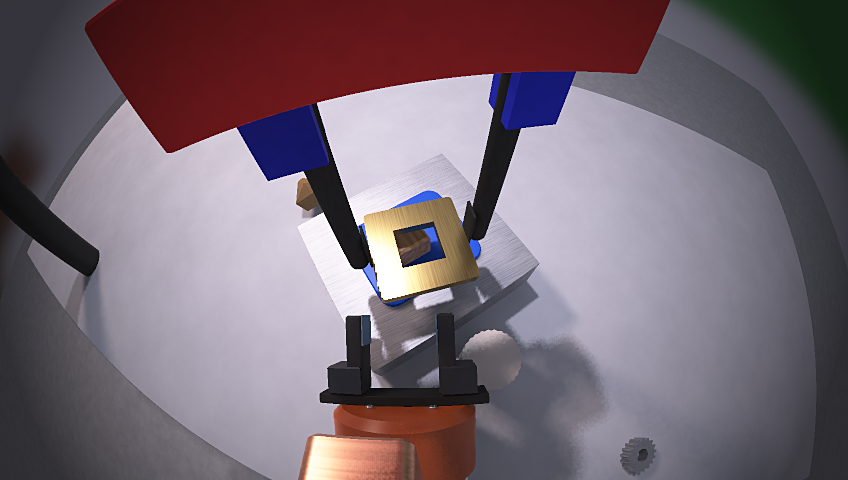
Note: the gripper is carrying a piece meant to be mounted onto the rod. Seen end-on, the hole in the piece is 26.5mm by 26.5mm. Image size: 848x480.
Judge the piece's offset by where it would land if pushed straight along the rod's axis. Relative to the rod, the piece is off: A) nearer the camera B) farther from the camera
A

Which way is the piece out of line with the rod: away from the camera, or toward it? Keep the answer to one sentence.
It is out of line toward the camera.

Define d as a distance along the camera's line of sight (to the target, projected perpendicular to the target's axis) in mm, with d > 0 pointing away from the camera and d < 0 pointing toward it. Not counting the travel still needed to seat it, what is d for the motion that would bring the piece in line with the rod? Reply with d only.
18

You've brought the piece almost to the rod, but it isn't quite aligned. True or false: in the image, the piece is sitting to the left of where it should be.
False

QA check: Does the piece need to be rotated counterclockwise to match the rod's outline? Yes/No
Yes

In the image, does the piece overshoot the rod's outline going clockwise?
Yes.

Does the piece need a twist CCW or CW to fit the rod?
It needs a 17° twist CCW.
